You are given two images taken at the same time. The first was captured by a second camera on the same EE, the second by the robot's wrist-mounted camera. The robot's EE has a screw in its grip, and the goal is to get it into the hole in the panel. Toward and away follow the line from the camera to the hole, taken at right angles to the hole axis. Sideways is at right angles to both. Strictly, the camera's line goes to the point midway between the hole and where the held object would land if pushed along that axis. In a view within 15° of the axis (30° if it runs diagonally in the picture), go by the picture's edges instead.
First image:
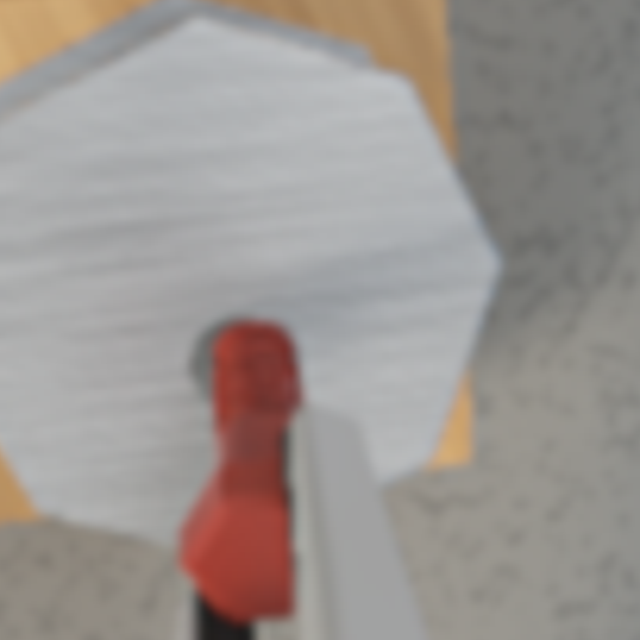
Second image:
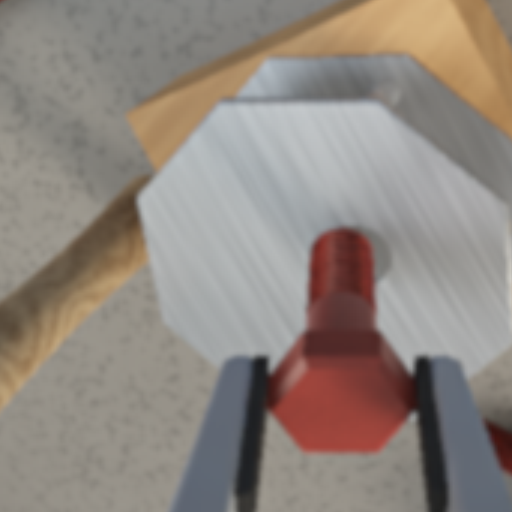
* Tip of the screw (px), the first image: (254,353)
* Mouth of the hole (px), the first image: (237,363)
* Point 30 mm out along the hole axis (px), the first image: (282,456)
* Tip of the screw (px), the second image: (341,253)
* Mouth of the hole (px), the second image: (356,256)
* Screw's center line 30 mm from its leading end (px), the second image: (341,367)
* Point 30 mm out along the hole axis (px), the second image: (298,365)
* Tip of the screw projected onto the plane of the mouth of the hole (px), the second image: (343,249)
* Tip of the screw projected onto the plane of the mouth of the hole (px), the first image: (253,350)

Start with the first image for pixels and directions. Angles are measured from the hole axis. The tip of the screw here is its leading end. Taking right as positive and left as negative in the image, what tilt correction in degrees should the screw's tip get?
-11°

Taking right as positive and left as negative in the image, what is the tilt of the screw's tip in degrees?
11°

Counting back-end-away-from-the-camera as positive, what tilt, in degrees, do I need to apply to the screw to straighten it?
-10 degrees

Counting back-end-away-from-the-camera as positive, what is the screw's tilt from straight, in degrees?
10 degrees
